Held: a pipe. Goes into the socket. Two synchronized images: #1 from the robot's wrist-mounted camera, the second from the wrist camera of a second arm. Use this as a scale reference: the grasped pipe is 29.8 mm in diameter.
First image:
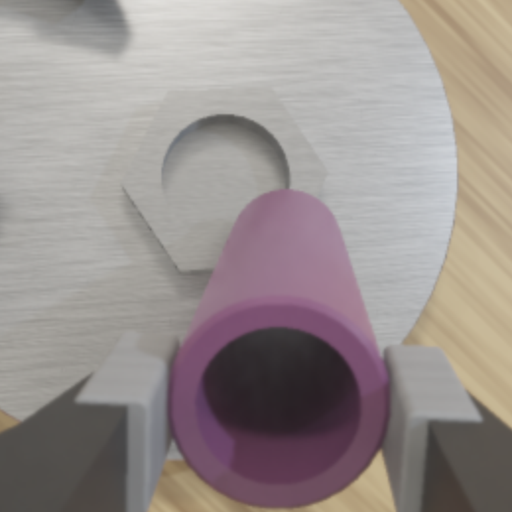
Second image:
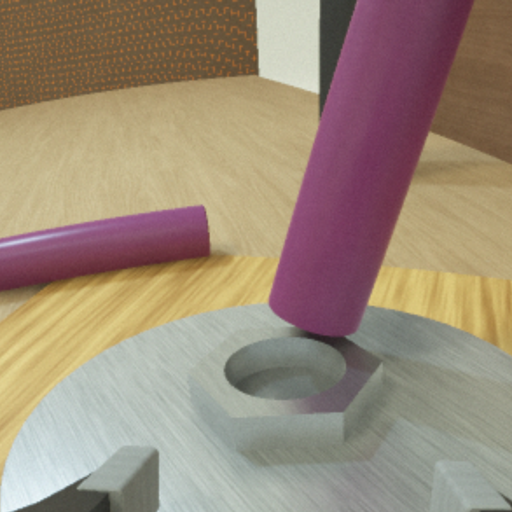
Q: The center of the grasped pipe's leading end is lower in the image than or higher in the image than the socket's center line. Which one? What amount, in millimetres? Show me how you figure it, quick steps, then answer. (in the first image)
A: Tip at (286, 244), socket at (226, 177)
Gap along the axis ≈ 5.9 mm
Pushed straight in, it lands at (283, 247)
Its miss has a component of 68.6 px toward the bottom of the picture
Scale that way ≈ 3.66 px/mm
Offset = 68.6 / 3.66 = 18.7 mm
=> Lower, 18.7 mm
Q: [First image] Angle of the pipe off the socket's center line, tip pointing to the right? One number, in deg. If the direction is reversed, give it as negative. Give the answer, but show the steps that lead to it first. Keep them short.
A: Tip at (286, 244)
50 mm back along its center line: (284, 284)
If it were straight, that would be at (314, 220)
The difference has a component of 28.8 px to the left
At about 4.66 px/mm, that's 28.8 / 4.66 = 6.2 mm
Its top leans asin(6.2 / 50) = 7° that way, so its tip points to the right
=> 7
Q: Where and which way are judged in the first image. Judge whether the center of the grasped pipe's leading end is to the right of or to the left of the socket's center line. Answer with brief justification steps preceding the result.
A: Tip at (286, 244), socket at (226, 177)
Gap along the axis ≈ 5.9 mm
Pushed straight in, it lands at (283, 247)
Its miss has a component of 57.5 px to the right
Scale that way ≈ 3.67 px/mm
Offset = 57.5 / 3.67 = 15.7 mm
=> Right
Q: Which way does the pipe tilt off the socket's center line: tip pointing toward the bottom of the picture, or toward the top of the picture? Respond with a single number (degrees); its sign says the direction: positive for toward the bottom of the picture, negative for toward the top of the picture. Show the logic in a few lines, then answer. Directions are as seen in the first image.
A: Tip at (286, 244)
50 mm back along its center line: (284, 284)
If it were straight, that would be at (314, 220)
The difference has a component of 62.8 px toward the bottom of the picture
At about 4.69 px/mm, that's 62.8 / 4.69 = 13.4 mm
Its top leans asin(13.4 / 50) = 16° that way, so its tip points toward the top of the picture
=> -16
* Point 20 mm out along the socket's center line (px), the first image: (230, 163)
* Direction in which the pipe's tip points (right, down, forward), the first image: [0.01, -0.21, 0.98]
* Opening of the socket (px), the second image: (284, 365)
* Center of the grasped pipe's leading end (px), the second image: (314, 312)
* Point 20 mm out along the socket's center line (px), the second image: (282, 302)
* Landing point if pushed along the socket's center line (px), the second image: (314, 328)
